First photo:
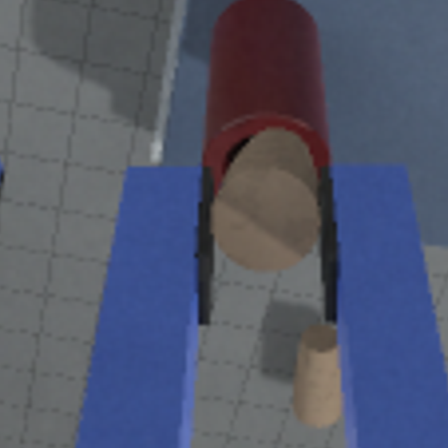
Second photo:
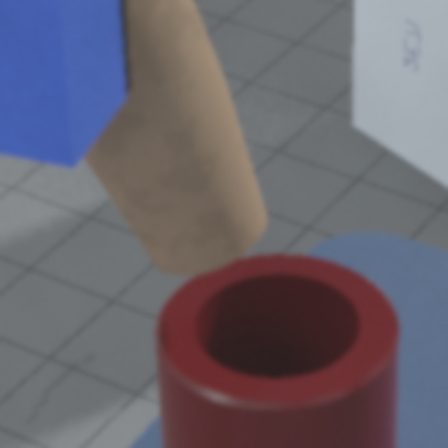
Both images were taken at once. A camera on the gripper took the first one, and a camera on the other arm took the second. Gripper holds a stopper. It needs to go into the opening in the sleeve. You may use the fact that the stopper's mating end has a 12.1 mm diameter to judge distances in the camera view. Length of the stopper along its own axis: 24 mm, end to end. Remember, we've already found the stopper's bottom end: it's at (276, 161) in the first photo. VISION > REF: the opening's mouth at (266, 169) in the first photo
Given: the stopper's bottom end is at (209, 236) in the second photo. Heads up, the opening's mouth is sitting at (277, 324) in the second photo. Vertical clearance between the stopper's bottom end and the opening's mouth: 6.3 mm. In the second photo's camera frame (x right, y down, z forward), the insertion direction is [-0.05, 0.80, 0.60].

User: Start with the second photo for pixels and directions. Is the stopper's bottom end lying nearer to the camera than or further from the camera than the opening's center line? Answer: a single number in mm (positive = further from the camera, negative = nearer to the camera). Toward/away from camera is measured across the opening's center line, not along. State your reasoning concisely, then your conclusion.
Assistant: The second photo: leading end at (209, 236), opening at (277, 324)
The first photo: leading end at (276, 161), opening at (266, 169)
Let g be the gap along the axis, d the offset away from the second photo's camera, and s the offset to the right in the second photo
s ≈ -5.0 mm
In the second photo it looks 7.0 mm out along the axis: 0.77 g + 0.63 d + 0.01 s = 7.0
In the first photo it looks 1.4 mm across the axis (right is positive): 0.93 d + 0.36 s = 1.4
Solving: g = 6.3 mm, d = 3.4 mm
Final answer: 3.4
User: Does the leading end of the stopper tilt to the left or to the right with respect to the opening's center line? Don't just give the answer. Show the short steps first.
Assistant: Leading end at (209, 236)
10 mm back along its center line: (161, 133)
If it were straight, that would be at (205, 130)
The difference has a component of 44.4 px to the left
At about 13.46 px/mm, that's 44.4 / 13.46 = 3.3 mm
Its back end leans asin(3.3 / 10) = 19° that way, so its leading end points to the right
Final answer: Right
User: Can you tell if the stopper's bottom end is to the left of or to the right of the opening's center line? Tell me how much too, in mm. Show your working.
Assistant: Leading end at (209, 236), opening at (277, 324)
Gap along the axis ≈ 6.3 mm
Pushed straight in, it lands at (212, 299)
Its miss has a component of 64.1 px to the left
Scale that way ≈ 12.71 px/mm
Offset = 64.1 / 12.71 = 5.0 mm
Final answer: Left, 5.0 mm
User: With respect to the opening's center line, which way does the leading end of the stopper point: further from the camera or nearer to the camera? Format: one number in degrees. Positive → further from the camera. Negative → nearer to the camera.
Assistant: -3
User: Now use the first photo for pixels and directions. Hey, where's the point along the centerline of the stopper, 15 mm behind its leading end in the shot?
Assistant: (270, 195)
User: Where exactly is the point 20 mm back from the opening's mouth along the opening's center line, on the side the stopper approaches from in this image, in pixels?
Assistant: (267, 259)
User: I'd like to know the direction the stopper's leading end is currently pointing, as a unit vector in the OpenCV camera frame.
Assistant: [0.05, -0.23, 0.97]
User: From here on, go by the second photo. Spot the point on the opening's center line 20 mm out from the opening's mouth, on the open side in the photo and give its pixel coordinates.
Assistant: (273, 112)
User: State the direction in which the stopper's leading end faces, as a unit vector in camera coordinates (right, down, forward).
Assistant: [0.29, 0.77, 0.56]
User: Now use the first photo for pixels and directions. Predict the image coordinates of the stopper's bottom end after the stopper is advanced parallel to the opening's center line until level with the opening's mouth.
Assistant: (276, 136)
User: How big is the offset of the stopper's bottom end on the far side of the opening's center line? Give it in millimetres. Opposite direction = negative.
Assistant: -5.9
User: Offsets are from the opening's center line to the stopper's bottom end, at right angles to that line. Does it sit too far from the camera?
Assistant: No.
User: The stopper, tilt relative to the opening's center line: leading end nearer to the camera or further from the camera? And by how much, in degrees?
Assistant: Further, 19°
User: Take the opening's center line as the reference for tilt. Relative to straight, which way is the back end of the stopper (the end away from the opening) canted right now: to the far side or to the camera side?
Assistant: Camera side
